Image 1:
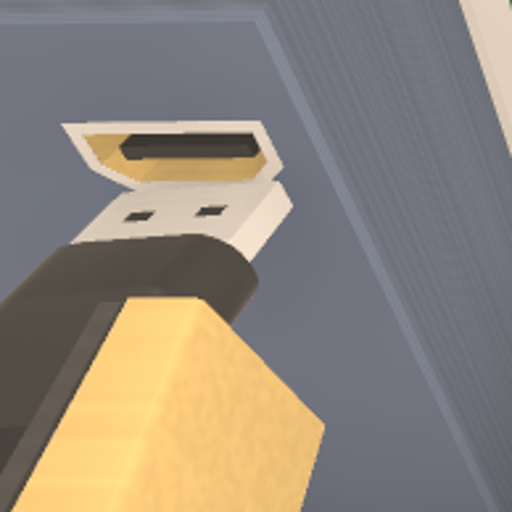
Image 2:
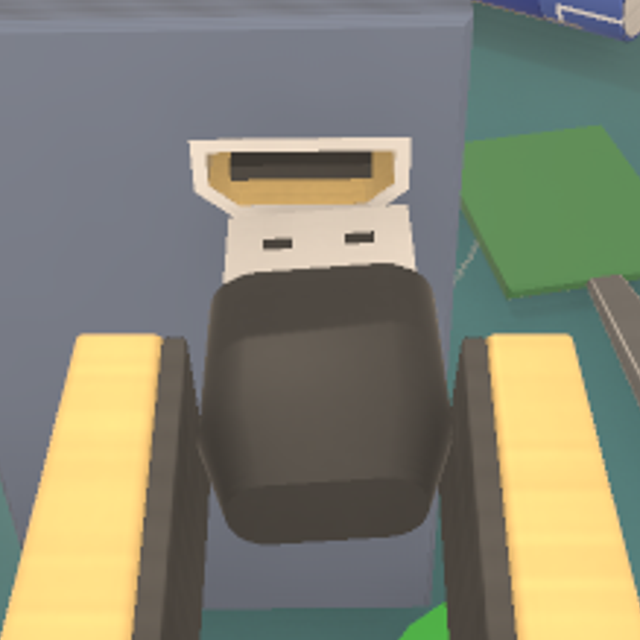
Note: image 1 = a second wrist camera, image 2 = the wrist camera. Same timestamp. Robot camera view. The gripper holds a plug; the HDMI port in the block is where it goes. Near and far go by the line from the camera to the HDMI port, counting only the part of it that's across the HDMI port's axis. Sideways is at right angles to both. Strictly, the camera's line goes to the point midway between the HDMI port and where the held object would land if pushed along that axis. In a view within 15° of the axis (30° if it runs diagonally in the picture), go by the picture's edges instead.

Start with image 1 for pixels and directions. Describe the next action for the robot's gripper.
Roll the plug 4° clockwise, as seen from its rear end. Move the plug 4.3 mm left and 1.7 mm to the near side. Then guide it straight in.

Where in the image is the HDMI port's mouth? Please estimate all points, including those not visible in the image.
[181, 157]

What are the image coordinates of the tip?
[214, 206]

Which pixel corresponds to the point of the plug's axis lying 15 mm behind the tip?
[115, 318]

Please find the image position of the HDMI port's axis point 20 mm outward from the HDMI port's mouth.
[32, 315]

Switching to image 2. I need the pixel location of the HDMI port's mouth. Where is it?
[301, 178]

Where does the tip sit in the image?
[320, 232]

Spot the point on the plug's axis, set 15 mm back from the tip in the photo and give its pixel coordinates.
[323, 357]

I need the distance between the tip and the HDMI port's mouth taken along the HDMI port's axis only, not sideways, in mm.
1.1

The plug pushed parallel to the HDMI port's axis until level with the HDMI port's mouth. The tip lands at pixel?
[320, 224]

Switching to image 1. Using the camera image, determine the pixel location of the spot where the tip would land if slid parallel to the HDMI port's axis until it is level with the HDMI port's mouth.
[221, 198]

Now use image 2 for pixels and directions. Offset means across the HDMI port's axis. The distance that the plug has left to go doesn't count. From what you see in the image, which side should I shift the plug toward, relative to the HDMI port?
The left
